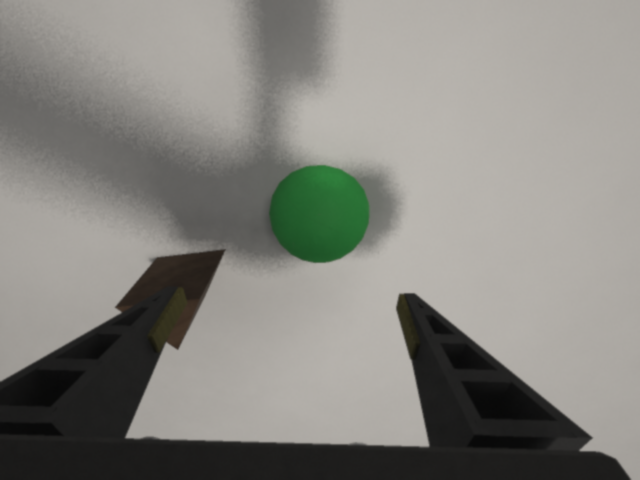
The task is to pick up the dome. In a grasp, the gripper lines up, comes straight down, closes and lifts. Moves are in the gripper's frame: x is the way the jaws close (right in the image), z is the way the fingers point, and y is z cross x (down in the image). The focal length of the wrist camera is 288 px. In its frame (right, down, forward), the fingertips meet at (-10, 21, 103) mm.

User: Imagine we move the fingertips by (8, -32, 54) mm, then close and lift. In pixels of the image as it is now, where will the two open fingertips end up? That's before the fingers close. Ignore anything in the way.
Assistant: (235, 160) and (401, 165)

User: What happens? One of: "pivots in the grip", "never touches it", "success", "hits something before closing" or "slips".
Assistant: never touches it
